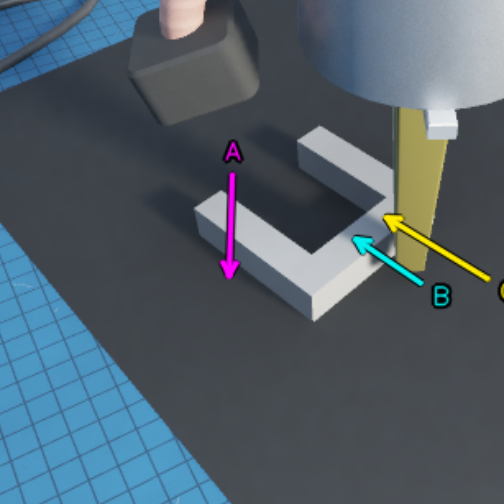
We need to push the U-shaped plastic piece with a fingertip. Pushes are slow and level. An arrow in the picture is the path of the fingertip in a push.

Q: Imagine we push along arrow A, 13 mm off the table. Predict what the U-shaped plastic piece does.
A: It slides, and turns counterclockwise by about 40° (seen from above).
